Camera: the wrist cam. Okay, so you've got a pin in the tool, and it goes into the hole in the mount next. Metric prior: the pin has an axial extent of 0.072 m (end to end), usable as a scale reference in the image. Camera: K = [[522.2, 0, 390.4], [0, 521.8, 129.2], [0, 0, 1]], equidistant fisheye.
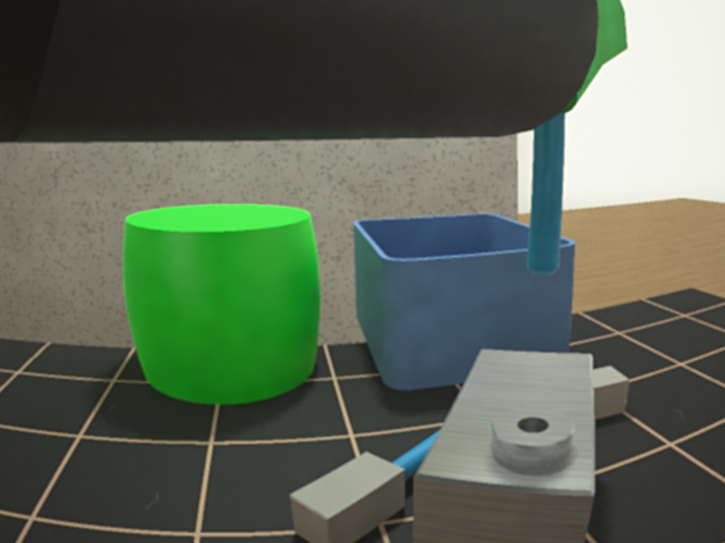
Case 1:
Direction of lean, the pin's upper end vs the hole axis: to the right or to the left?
Right

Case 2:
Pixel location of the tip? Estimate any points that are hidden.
[542, 272]

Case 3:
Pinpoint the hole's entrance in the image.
[533, 424]

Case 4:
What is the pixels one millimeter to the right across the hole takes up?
4.3

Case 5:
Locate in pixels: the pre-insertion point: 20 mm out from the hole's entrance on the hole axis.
[539, 347]

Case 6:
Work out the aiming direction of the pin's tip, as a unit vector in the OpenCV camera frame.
[-0.02, 1.00, 0.01]

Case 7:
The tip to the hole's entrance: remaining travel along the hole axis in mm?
37.3 mm

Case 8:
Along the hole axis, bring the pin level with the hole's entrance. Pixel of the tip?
[533, 425]
